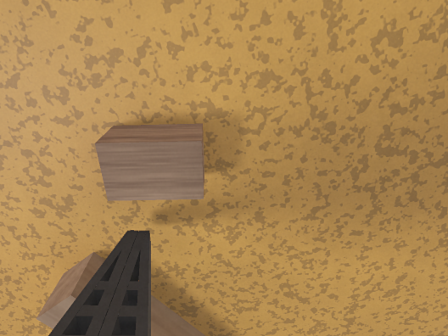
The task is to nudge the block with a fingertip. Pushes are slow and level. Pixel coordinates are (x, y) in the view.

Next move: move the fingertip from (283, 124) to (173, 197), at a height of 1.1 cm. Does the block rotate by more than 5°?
Yes

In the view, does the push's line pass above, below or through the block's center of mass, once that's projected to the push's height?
Below it

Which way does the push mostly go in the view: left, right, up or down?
left
